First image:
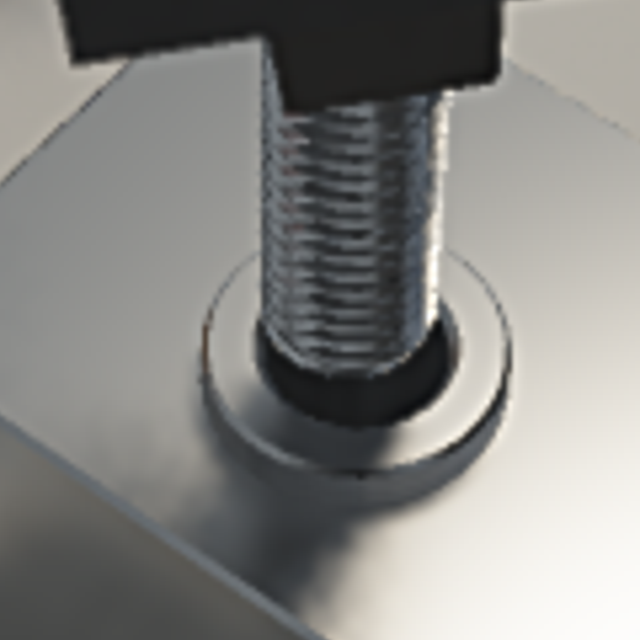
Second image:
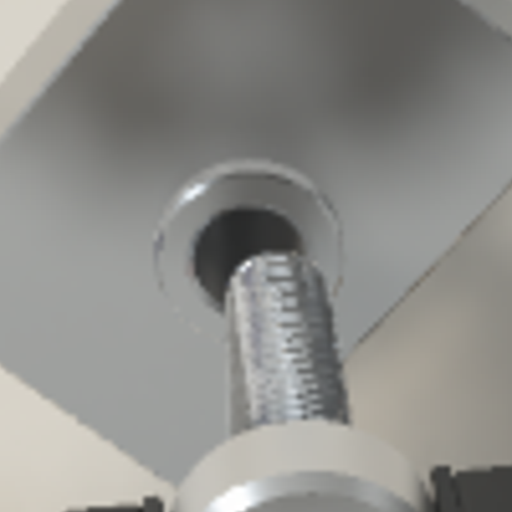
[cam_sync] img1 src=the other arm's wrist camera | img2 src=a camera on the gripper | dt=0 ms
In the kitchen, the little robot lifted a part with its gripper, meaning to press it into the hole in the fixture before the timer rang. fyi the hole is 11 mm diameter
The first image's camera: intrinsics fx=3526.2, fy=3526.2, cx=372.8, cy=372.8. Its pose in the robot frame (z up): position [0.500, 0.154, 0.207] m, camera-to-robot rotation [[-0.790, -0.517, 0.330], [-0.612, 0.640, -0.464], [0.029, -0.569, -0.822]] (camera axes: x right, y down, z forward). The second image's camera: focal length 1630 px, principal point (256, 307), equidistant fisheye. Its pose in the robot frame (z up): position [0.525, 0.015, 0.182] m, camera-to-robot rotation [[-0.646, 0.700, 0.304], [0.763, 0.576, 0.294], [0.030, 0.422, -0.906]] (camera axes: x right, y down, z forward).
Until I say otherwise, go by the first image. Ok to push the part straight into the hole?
No. Shift the part 0.7 mm to the right and 2.4 mm away from the viewer. Then guide it straight in.
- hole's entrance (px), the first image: (356, 344)
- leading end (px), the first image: (346, 310)
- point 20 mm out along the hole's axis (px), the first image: (366, 130)
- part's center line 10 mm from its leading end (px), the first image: (351, 202)
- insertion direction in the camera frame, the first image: [-0.03, 0.57, 0.82]
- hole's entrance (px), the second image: (250, 262)
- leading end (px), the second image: (277, 299)
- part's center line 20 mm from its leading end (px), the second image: (288, 402)
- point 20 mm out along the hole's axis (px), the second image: (256, 355)
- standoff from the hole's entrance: 6.8 mm
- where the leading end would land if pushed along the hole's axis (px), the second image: (274, 269)
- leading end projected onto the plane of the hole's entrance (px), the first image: (344, 377)
